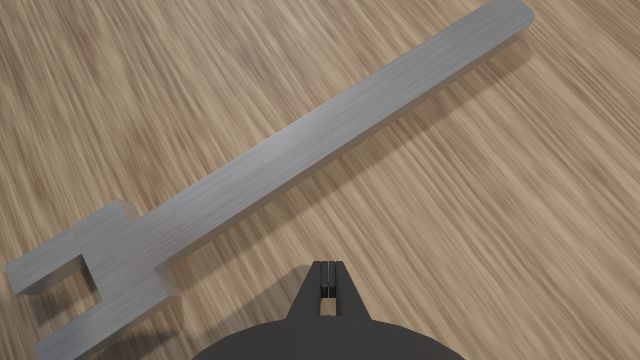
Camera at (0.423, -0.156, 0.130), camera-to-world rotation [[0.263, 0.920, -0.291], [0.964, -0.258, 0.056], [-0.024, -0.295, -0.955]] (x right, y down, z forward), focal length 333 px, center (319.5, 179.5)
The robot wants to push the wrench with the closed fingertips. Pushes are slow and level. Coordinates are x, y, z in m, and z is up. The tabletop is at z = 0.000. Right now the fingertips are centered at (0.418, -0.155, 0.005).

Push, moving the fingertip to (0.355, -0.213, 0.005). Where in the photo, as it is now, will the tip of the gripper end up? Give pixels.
(147, 152)

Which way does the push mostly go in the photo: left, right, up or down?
left

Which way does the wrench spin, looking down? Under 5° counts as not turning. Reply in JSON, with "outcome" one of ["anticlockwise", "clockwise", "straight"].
{"outcome": "clockwise"}

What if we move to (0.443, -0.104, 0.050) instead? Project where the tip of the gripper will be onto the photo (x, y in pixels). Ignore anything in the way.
(578, 307)

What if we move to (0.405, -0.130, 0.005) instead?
(382, 214)

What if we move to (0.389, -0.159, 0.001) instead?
(297, 197)

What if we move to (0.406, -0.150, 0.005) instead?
(331, 230)

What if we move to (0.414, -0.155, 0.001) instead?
(325, 257)
